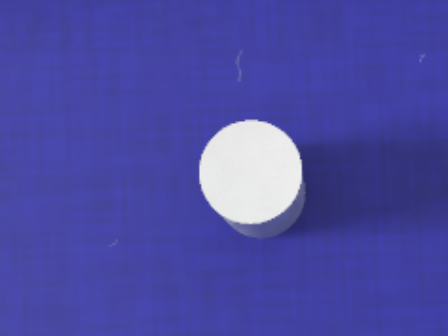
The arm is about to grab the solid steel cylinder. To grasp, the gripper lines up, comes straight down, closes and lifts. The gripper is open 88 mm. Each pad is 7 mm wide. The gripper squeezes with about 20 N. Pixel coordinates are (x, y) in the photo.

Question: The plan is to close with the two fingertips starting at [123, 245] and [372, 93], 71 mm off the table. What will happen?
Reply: It's held firmly, and lifts cleanly.
